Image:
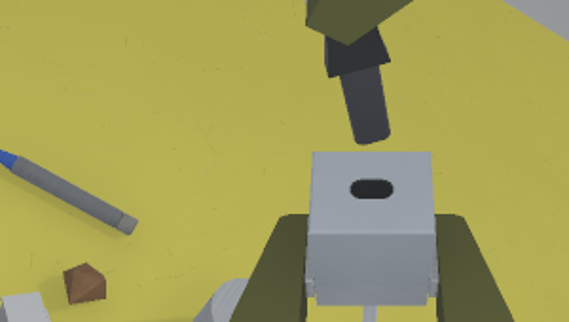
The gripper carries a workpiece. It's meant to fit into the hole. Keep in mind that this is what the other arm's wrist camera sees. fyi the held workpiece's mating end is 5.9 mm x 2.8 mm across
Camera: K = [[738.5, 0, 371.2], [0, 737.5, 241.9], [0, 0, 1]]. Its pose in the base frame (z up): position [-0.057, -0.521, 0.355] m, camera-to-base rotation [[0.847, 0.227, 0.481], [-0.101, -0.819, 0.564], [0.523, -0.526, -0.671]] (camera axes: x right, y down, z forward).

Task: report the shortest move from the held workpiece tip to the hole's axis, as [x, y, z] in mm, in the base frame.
[-0.5, -5.3, -0.4]

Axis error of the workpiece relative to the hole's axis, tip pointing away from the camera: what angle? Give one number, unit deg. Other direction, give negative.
0

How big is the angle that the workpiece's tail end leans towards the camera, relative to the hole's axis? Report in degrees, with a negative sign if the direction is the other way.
0

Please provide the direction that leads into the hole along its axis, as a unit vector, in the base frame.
[0.53, 0.01, -0.85]

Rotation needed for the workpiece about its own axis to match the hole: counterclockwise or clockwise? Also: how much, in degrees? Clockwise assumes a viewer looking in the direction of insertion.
Clockwise, 13°

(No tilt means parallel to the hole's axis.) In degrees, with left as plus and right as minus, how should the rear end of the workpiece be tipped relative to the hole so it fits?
-8°

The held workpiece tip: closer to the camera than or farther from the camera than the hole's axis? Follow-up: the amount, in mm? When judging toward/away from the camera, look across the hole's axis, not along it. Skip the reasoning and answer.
Farther, 5.3 mm

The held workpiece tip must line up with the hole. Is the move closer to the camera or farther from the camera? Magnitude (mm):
Closer, 5.3 mm

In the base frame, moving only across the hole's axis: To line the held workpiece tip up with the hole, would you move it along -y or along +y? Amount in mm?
-y, 5.3 mm
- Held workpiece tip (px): [372, 136]
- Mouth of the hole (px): [371, 189]
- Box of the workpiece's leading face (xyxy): [354, 127, 390, 145]
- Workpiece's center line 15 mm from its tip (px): [357, 65]
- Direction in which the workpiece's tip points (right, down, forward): [0.14, 0.55, 0.82]
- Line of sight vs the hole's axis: 38°
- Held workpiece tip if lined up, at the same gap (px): [371, 162]
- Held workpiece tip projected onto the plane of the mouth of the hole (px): [372, 163]
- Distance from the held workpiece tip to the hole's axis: 5.3 mm
